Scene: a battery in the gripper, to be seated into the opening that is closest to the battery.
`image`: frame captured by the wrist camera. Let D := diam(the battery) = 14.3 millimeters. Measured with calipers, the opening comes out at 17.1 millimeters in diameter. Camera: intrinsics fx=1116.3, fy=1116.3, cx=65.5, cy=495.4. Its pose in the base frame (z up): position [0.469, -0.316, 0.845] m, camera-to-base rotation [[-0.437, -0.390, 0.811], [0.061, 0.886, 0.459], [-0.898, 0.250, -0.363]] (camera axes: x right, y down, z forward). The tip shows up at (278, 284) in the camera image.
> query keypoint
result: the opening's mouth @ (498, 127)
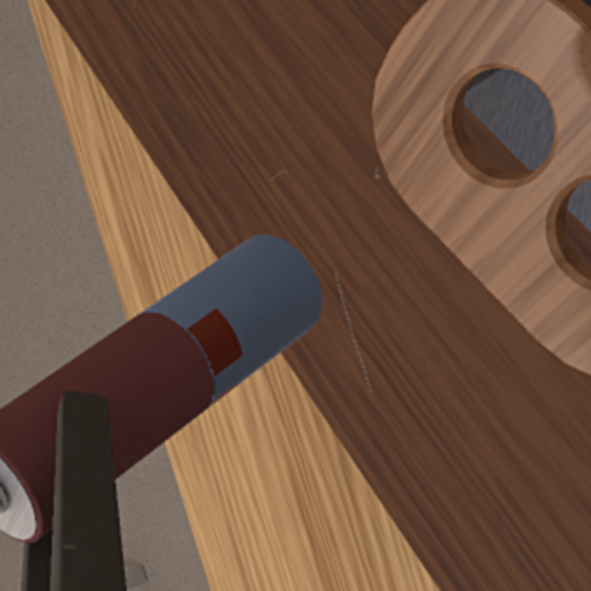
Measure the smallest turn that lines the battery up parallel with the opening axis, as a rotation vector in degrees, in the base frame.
[1, 2, 0]

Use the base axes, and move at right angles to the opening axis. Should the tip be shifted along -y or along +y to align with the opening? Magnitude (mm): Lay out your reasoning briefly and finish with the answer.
Move toward the bottom of the picture ≈ -1.6 mm, along [-0.52, 0.80, -0.30]
Move to the far side ≈ -0.4 mm, along [0.82, 0.56, 0.08]
y: -1.6 × 0.8 + -0.4 × 0.56 = -1.5 mm
Answer: -y, 1.5 mm

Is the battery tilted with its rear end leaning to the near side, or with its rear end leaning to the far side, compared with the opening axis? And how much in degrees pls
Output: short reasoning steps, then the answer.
Tip at (278, 284)
30 mm back along its center line: (120, 399)
If it were straight, that would be at (113, 393)
The difference has a component of 2.0 px to the near side
At about 4.38 px/mm, that's 2.0 / 4.38 = 0.5 mm
Its rear end leans asin(0.5 / 30) = 1° that way, so its tip points to the far side
Answer: Near side, 1°

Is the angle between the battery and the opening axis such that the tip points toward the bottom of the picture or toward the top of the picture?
Up

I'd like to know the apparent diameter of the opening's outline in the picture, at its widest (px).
114 px

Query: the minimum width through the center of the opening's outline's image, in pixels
101 px

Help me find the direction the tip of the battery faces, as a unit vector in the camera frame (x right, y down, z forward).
[0.71, -0.54, 0.45]

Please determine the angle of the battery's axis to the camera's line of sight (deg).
48°

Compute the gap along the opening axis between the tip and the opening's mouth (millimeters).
51.3 mm

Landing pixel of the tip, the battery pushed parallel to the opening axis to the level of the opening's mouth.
(501, 138)
